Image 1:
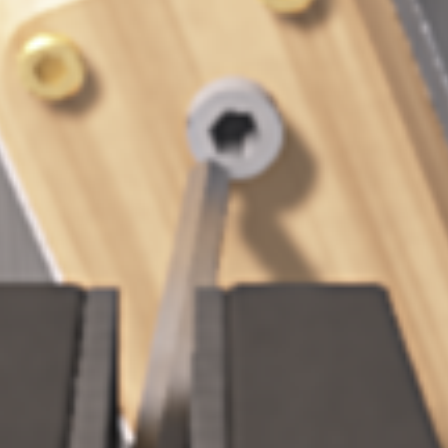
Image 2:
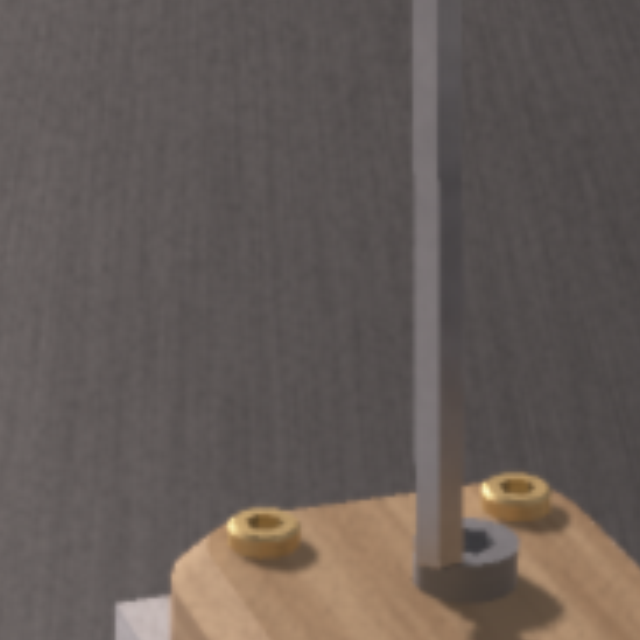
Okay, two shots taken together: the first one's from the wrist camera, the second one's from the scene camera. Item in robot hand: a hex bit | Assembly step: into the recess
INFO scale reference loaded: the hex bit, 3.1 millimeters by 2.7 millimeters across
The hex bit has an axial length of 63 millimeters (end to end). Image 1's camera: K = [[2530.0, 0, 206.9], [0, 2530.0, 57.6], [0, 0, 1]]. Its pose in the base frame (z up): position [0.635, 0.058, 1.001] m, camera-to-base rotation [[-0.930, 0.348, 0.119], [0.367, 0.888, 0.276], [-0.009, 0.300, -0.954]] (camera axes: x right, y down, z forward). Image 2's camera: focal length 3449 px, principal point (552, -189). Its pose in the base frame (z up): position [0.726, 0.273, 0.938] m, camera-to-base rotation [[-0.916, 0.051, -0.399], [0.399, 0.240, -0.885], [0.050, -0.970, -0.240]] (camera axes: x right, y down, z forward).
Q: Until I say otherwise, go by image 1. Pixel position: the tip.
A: (209, 179)
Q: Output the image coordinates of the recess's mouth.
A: (234, 133)
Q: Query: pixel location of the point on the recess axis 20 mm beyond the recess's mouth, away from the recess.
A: (235, 251)
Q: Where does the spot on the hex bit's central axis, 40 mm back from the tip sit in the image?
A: (164, 428)
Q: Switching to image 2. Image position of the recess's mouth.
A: (466, 540)
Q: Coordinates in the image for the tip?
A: (439, 559)
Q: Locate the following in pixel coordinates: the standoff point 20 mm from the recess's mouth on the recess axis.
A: (482, 210)
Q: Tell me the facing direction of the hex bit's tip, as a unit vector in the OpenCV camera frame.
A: [0.00, 0.98, 0.20]
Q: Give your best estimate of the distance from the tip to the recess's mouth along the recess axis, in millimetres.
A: 0 mm
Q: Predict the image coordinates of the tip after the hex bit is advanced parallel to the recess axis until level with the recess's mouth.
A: (439, 563)
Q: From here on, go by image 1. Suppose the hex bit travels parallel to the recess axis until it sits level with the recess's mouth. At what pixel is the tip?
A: (209, 178)
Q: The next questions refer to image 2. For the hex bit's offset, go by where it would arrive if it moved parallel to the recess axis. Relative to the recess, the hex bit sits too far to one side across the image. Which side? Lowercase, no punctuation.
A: left
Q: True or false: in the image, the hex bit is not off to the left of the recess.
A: False
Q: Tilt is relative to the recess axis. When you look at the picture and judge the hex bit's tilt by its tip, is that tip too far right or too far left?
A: The tip is too far right.
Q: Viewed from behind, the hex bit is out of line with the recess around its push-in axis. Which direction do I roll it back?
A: Counterclockwise
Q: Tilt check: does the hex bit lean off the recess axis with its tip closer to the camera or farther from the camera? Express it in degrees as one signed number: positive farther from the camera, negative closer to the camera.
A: -3
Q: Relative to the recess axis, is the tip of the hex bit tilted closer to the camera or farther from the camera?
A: Closer
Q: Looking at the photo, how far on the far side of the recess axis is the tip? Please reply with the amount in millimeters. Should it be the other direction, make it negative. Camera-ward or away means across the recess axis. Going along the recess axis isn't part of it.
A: -3
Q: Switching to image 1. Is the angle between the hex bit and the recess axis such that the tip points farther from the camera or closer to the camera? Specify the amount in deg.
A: Farther, 3 degrees
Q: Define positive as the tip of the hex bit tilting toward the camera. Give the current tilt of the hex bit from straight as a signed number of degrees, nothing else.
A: -3
